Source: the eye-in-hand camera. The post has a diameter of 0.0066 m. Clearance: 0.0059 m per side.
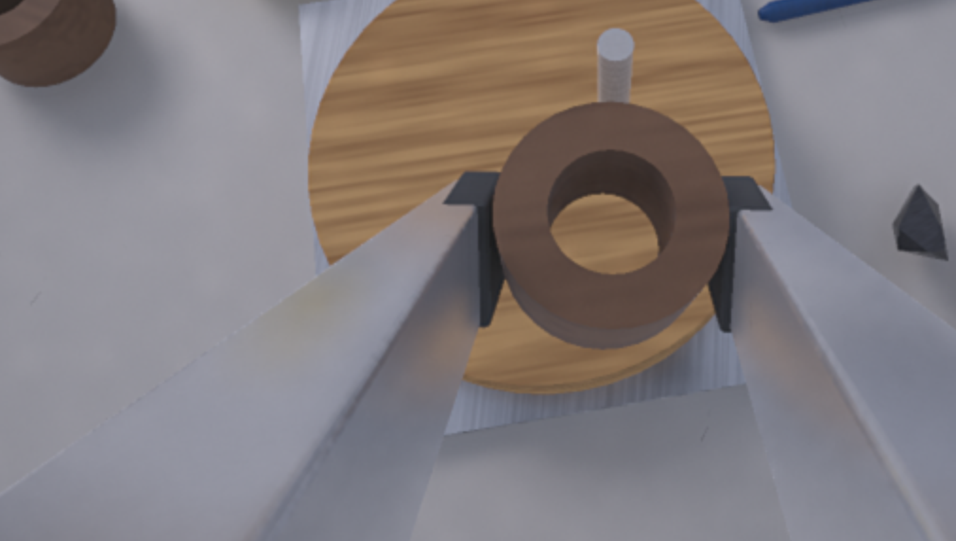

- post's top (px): (615, 44)
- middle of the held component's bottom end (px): (602, 247)
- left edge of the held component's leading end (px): (501, 243)
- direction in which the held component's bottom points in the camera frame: [-0.05, 0.31, 0.95]
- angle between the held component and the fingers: 34°
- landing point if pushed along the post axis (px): (602, 248)
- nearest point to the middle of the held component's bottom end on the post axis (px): (615, 41)
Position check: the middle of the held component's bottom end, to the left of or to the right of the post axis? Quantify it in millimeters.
1.5 mm left
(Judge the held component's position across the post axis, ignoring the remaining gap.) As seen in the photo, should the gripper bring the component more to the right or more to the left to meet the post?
It should bring it more to the right.
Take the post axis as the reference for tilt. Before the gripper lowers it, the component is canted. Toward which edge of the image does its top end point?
Right
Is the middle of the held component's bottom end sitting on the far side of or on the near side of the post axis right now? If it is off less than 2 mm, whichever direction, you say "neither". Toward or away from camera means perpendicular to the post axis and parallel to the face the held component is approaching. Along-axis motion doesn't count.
near side
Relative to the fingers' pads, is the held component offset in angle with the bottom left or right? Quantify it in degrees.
3° left
